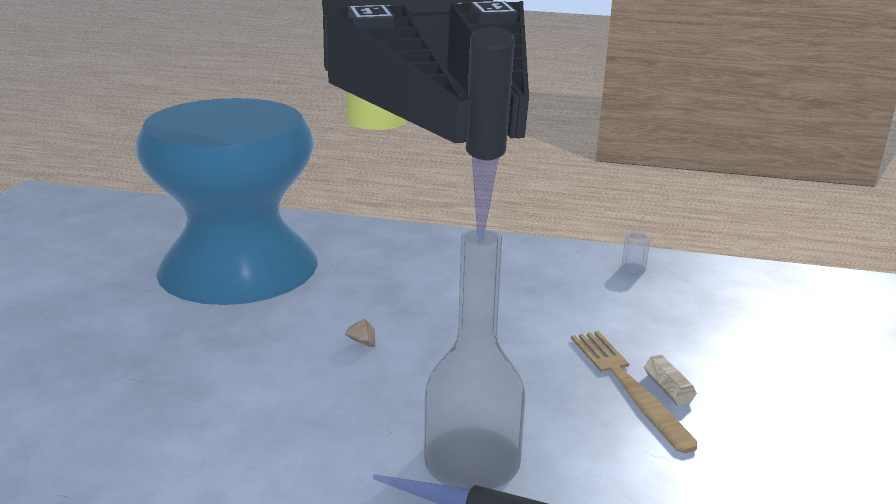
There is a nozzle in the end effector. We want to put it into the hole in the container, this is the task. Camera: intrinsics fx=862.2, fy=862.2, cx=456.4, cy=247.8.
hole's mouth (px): [481, 237]
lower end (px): [480, 241]
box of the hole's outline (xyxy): [464, 230, 498, 244]
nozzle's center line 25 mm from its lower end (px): [483, 194]
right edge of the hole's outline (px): [498, 238]
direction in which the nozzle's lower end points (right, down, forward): [-0.03, 0.75, 0.66]
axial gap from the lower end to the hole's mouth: 1.1 mm
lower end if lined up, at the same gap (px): [481, 235]
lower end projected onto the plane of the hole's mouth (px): [480, 243]

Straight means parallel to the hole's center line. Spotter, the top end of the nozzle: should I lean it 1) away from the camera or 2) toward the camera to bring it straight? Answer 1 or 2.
1

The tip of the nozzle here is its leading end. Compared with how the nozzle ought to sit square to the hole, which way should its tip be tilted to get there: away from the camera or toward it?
Toward it

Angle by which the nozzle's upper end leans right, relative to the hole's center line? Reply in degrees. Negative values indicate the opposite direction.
0.9

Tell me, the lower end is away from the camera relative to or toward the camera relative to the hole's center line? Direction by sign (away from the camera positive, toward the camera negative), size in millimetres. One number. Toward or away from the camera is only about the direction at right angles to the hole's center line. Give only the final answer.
-6.1

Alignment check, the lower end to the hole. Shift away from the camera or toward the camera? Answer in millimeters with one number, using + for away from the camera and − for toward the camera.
6.1
